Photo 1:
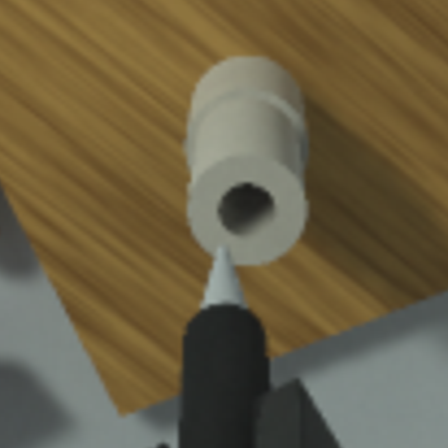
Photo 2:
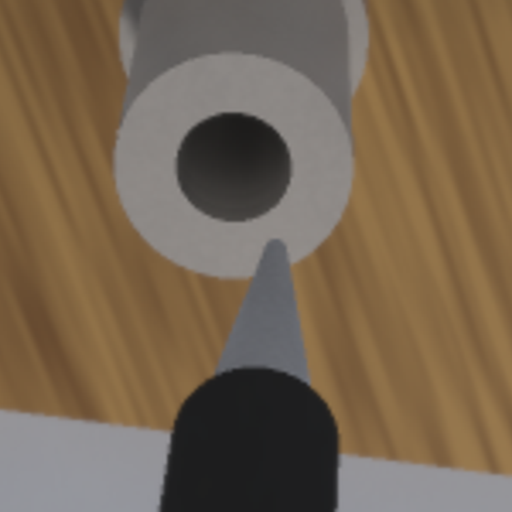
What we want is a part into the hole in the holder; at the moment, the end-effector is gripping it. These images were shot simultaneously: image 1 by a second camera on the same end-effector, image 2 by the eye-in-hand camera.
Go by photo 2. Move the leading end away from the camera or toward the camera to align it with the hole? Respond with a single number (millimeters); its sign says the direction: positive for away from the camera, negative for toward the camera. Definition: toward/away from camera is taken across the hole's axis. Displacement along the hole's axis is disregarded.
-1
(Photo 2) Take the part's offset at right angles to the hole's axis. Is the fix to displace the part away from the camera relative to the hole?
No
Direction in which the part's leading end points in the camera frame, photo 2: [-0.02, -0.42, 0.91]
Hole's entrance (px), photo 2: [233, 167]
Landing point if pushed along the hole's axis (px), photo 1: [224, 216]
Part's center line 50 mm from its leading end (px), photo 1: [225, 372]
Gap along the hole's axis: 17 mm
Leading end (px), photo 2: [275, 249]
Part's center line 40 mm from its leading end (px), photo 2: [255, 448]
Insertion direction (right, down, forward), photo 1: [-0.06, -0.42, 0.91]
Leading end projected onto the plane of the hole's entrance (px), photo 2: [278, 180]
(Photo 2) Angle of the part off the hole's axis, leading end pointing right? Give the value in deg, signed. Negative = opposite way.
+1
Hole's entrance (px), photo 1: [247, 210]
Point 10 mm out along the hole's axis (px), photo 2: [230, 206]
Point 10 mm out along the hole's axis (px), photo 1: [247, 229]
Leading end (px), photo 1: [223, 249]
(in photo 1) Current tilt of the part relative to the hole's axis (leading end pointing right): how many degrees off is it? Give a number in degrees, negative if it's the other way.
-1
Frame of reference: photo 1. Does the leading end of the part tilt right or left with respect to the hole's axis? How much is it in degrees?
Left, 1°
